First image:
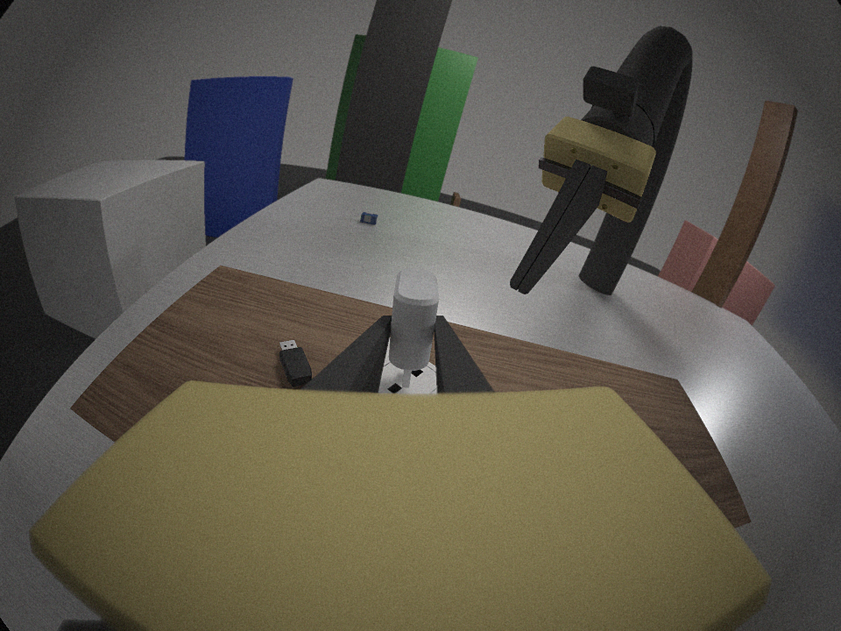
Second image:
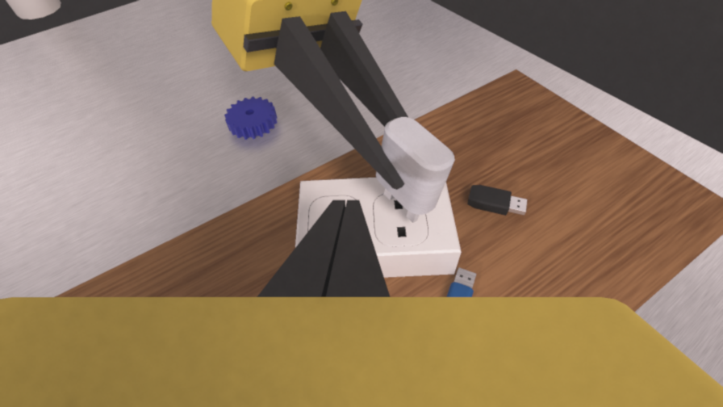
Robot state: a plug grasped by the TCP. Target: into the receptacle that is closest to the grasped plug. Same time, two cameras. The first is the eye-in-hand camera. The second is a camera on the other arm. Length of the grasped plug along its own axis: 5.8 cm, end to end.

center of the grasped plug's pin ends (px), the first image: (406, 372)
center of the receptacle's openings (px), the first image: (406, 380)
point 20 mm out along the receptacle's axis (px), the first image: (413, 356)
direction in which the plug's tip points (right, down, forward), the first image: [-0.12, 0.86, 0.49]
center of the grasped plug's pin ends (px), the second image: (400, 207)
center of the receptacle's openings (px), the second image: (400, 217)
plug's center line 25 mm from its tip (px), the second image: (407, 181)
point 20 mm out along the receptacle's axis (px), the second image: (401, 199)
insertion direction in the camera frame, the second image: [0.04, 0.61, 0.79]
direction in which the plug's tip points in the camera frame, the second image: [-0.10, 0.62, 0.78]
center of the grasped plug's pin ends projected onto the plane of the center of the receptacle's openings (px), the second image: (399, 214)
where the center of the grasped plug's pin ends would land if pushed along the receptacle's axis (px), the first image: (403, 381)
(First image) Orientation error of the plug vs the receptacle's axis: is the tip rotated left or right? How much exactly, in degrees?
right, 7°
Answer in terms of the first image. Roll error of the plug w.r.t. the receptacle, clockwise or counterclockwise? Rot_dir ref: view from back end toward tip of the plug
counterclockwise
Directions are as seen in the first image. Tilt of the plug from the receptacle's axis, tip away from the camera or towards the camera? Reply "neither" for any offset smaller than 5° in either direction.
neither
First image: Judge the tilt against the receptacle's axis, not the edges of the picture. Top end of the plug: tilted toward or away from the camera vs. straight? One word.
away
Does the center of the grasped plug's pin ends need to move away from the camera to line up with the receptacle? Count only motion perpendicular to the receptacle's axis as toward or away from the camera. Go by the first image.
yes
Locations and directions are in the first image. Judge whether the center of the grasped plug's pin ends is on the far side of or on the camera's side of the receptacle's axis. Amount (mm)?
camera's side, 2.1 mm
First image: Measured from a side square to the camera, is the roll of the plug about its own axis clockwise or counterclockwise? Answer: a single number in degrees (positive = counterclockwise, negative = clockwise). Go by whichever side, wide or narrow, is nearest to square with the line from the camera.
+2
